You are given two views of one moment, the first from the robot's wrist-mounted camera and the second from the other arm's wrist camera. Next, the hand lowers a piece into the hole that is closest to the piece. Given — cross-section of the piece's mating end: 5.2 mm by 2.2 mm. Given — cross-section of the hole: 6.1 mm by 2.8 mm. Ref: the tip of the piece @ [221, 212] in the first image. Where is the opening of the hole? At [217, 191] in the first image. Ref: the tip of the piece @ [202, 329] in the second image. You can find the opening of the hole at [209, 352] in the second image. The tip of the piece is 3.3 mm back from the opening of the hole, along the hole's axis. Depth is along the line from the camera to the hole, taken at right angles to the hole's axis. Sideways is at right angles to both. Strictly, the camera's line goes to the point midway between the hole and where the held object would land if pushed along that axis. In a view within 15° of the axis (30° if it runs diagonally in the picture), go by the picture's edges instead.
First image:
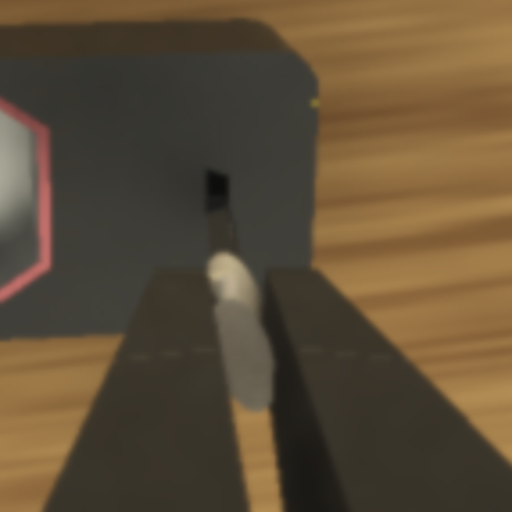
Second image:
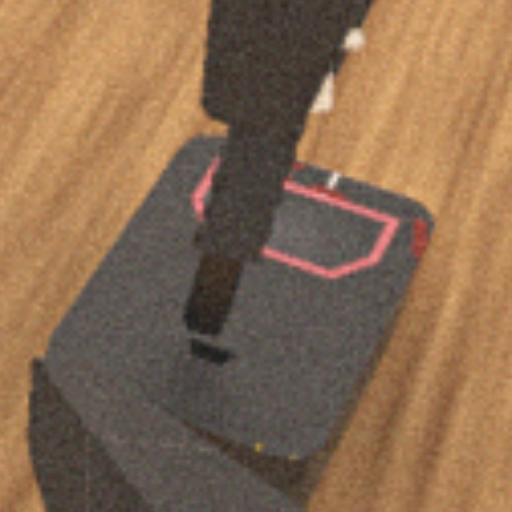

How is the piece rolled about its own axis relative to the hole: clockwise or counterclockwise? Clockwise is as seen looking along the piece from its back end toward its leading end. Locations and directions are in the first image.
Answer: counterclockwise
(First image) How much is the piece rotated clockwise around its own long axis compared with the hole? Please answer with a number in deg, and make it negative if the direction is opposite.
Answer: -17
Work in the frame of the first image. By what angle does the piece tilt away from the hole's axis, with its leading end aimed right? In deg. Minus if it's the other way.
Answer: 6
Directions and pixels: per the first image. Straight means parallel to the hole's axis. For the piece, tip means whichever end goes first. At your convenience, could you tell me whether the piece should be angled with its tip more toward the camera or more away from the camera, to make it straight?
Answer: Toward
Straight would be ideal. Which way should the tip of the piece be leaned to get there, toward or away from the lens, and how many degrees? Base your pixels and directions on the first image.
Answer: Toward the lens, 4°
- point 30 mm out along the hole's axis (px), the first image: [268, 277]
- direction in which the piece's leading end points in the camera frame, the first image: [0.00, -0.37, 0.93]
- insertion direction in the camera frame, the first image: [-0.13, -0.38, 0.92]
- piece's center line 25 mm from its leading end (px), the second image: [257, 154]
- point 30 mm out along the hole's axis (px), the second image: [260, 161]
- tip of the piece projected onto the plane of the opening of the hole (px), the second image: [197, 348]
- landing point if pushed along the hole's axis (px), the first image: [216, 203]
